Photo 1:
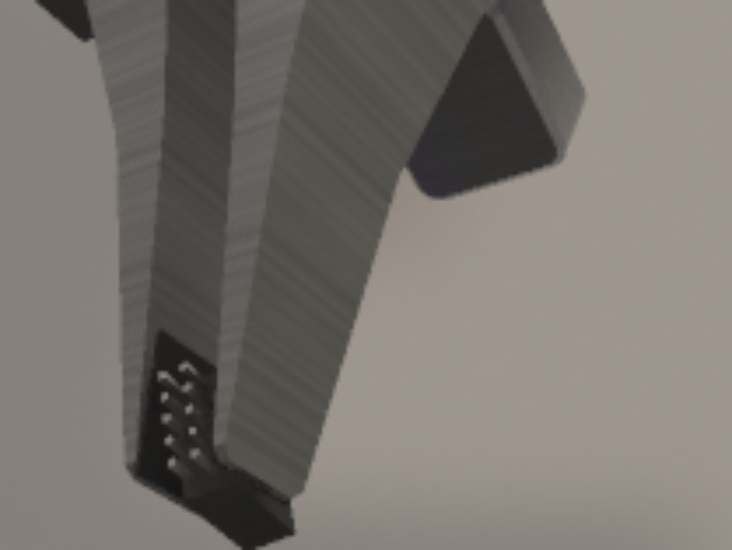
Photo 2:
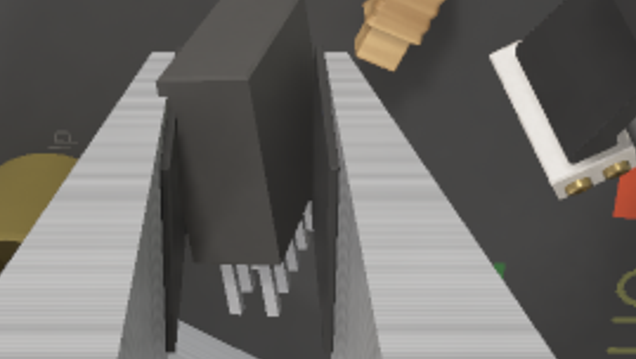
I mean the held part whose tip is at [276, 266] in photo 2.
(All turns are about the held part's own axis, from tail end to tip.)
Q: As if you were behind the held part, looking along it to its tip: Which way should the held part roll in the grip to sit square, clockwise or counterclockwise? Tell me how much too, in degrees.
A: counterclockwise, 16.4°

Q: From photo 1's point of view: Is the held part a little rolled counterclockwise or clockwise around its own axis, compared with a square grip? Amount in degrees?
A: counterclockwise, 16.4°

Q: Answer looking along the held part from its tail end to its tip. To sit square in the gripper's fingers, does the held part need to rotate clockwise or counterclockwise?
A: counterclockwise
